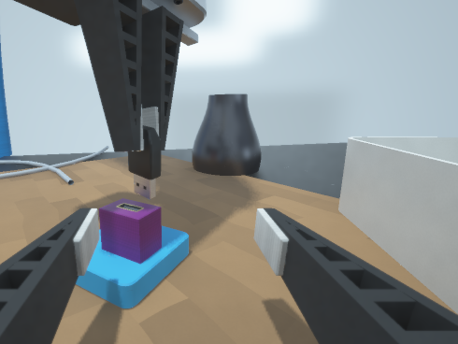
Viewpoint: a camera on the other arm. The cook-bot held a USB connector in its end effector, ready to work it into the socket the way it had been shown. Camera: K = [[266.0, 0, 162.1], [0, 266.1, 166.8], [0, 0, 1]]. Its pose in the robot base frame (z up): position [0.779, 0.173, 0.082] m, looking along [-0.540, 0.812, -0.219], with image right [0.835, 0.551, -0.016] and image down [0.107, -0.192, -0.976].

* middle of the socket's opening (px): [129, 207]
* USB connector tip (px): [144, 194]
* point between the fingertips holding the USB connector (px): [140, 151]
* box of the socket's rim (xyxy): [117, 203, 142, 211]
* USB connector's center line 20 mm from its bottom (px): [144, 159]
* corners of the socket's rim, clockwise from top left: [117, 206], [123, 203], [142, 208], [136, 211]
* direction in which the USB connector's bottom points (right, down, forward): [-0.01, 0.93, 0.38]
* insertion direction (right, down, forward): [0.02, 0.98, 0.22]
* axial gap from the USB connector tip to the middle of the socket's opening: 3 mm
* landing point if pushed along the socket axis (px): [144, 200]
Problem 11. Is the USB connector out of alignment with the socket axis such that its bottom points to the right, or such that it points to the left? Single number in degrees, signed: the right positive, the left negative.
-1
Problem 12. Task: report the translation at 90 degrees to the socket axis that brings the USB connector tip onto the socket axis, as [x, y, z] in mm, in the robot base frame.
[-0.4, -11.7, 0.0]
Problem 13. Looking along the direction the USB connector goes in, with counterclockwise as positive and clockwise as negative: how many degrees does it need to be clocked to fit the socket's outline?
9°
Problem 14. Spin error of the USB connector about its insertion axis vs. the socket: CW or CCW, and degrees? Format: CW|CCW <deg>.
CW 9
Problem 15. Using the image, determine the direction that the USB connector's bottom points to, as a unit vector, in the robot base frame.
[-0.12, 0.12, -0.99]
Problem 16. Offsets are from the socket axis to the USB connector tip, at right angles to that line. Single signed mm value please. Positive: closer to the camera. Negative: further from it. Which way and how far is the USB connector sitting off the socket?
-9
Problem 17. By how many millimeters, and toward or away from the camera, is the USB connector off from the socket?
9 mm away from the camera.
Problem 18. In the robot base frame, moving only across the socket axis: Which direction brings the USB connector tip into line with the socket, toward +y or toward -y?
-y
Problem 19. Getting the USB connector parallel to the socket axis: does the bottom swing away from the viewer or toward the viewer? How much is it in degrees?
10° toward
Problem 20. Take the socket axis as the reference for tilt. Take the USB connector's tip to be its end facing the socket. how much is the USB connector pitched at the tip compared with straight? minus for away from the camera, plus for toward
-10°
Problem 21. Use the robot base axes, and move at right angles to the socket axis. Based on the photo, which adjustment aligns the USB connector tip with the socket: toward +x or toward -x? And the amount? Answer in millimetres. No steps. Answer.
0 mm
